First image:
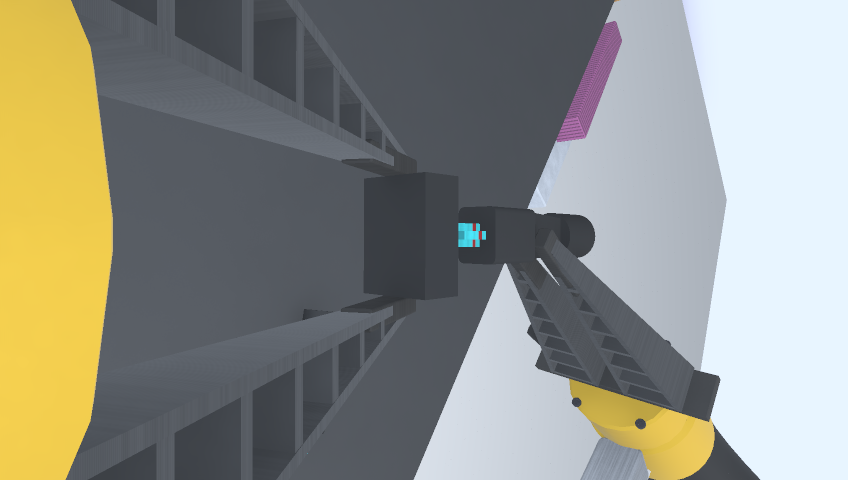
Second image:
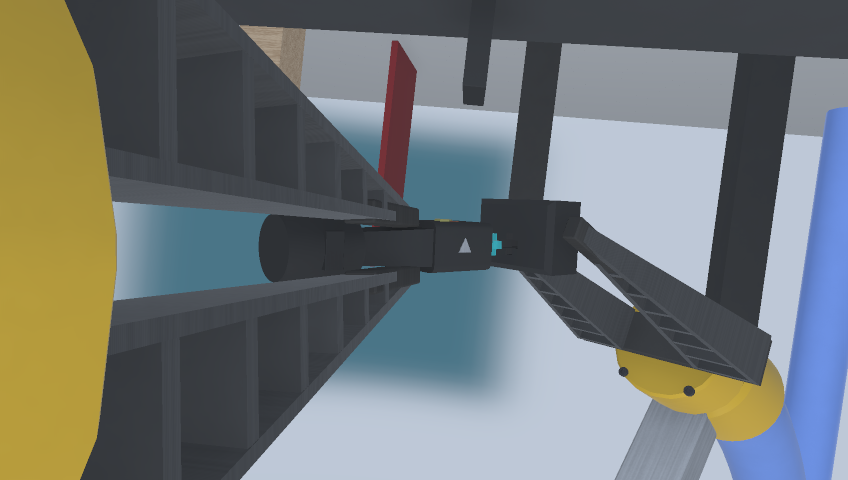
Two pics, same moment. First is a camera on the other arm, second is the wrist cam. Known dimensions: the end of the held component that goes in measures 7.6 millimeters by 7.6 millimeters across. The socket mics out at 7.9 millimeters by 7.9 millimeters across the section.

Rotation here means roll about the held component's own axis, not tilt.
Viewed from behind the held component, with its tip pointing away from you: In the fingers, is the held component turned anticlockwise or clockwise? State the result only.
clockwise
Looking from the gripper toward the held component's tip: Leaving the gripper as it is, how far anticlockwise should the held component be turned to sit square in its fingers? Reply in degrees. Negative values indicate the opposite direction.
+6
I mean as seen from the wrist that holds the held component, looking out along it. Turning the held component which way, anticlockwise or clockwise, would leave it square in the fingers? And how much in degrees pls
6 degrees anticlockwise
